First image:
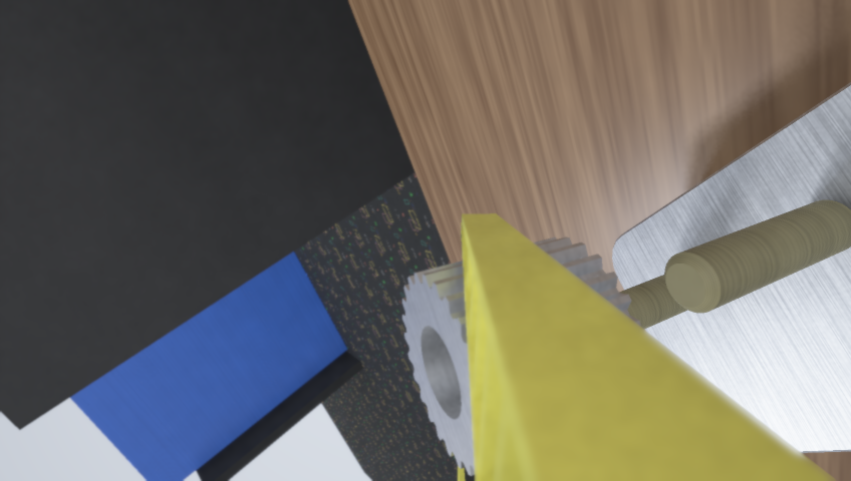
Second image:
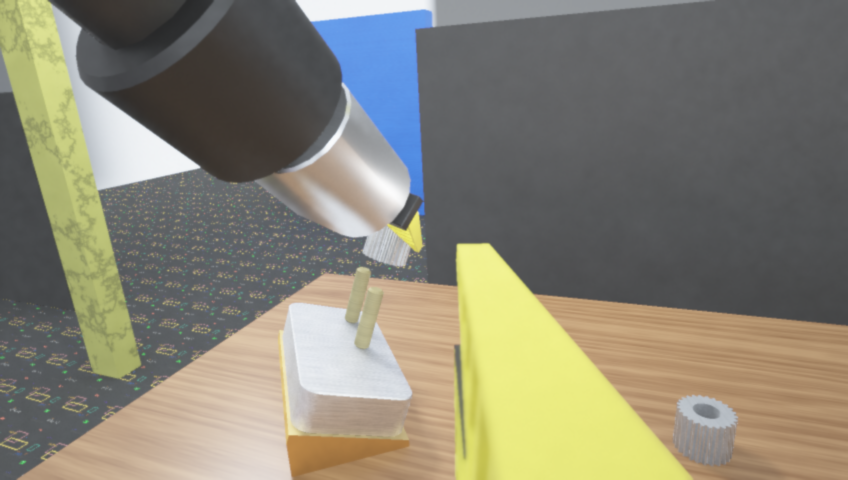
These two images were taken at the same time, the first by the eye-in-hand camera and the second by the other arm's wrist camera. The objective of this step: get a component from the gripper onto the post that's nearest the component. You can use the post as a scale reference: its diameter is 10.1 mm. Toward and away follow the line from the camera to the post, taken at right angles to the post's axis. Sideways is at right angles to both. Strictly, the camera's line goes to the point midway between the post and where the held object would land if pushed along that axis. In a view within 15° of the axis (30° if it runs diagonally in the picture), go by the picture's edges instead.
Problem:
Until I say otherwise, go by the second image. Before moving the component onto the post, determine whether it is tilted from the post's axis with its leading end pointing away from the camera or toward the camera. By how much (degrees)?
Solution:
toward, 2 deg

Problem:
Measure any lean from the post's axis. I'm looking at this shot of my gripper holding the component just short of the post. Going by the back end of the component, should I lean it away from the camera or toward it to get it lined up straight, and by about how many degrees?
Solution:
Toward the camera, 2°

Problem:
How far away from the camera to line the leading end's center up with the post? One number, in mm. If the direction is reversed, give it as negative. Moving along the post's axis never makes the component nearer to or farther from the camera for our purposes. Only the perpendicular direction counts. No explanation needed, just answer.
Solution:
-3

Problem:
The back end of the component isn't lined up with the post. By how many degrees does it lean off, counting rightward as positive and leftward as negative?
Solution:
+3°

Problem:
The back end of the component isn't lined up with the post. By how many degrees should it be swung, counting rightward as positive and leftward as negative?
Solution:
-3°
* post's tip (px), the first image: x=684, y=285
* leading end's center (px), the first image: x=576, y=326
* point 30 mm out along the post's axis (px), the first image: x=531, y=348
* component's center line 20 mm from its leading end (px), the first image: x=457, y=365
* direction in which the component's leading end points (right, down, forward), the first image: [0.92, -0.22, 0.34]
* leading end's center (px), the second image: x=384, y=258
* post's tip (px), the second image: x=376, y=289
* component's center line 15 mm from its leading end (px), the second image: x=391, y=235
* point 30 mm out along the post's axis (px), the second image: x=388, y=243
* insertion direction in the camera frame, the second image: [-0.27, 0.94, 0.19]
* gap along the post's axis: 19 mm
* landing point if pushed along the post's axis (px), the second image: x=376, y=287
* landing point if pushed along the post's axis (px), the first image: x=669, y=288
